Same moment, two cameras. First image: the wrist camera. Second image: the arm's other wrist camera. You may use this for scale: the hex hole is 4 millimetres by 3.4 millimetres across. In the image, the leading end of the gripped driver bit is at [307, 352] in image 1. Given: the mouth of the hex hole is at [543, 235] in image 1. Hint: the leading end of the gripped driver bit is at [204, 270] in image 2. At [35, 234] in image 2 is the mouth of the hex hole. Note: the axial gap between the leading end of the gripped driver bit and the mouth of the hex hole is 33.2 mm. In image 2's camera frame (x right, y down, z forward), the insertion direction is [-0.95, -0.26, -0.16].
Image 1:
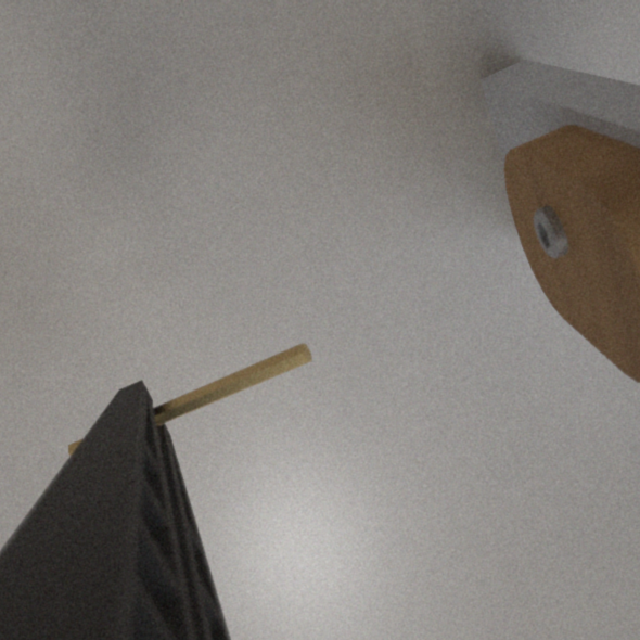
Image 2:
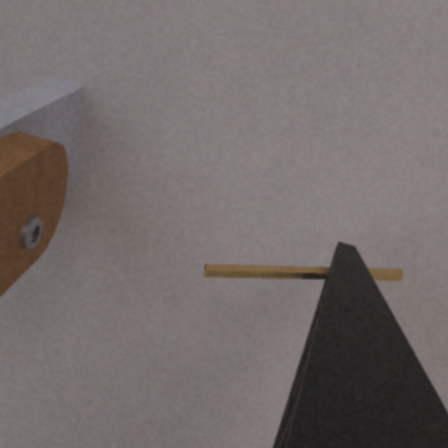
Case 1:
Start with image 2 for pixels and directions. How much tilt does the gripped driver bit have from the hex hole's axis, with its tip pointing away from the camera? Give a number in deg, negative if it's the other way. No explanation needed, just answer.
-9

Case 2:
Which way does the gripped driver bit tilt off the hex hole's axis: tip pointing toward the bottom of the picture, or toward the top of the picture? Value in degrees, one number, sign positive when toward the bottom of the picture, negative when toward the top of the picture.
14

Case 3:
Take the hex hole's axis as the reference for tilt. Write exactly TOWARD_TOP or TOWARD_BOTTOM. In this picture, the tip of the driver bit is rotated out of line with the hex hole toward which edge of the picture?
TOWARD_BOTTOM

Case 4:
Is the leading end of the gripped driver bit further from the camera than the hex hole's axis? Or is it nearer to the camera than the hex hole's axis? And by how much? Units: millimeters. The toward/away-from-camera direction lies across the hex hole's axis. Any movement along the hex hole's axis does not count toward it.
2.1 mm nearer

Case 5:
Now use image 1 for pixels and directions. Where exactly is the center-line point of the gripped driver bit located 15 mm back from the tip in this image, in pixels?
[216, 390]

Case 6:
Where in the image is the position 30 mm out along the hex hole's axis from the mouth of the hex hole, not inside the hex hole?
[322, 325]

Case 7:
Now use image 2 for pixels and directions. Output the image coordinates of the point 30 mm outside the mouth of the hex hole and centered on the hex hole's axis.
[187, 274]

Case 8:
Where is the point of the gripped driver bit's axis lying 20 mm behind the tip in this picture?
[300, 272]

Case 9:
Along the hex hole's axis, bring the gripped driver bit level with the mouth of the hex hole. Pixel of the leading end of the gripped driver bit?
[34, 225]

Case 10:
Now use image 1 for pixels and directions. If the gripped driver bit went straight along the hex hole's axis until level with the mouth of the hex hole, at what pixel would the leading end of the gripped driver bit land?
[551, 254]
